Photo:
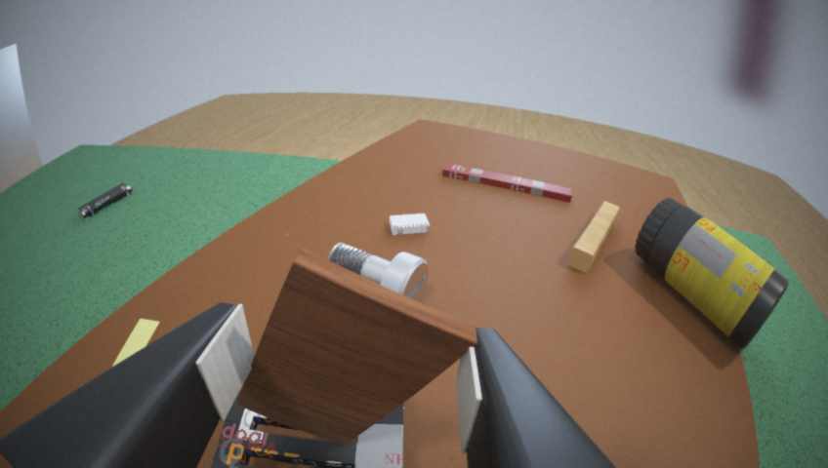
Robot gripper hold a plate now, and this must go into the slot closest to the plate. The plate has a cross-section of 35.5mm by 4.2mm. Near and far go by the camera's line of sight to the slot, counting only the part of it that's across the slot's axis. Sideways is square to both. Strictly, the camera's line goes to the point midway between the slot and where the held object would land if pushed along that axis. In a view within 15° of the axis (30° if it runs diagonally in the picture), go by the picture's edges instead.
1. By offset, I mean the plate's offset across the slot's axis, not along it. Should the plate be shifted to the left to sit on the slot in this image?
No
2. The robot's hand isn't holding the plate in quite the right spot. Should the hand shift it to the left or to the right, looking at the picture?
It should shift it to the right.
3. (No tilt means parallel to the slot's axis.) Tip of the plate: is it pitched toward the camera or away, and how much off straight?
Away, 20°
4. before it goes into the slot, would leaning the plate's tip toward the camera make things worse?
no
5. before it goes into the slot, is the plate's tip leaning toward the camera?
no
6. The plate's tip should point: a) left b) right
b
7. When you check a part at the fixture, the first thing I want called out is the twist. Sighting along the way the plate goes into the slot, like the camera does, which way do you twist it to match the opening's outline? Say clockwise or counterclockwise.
counterclockwise
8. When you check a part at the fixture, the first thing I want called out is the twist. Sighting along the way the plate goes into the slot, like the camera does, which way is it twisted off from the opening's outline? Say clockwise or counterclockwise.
clockwise
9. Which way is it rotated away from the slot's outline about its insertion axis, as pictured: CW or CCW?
CW
